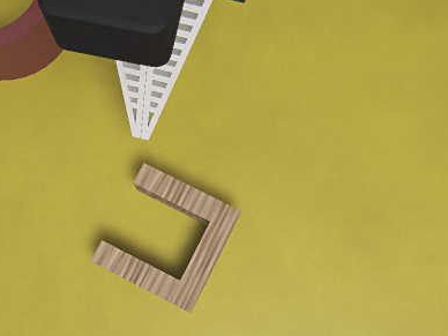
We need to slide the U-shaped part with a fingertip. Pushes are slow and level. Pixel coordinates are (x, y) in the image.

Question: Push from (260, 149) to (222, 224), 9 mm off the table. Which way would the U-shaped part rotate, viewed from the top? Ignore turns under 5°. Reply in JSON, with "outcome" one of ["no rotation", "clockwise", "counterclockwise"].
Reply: {"outcome": "clockwise"}
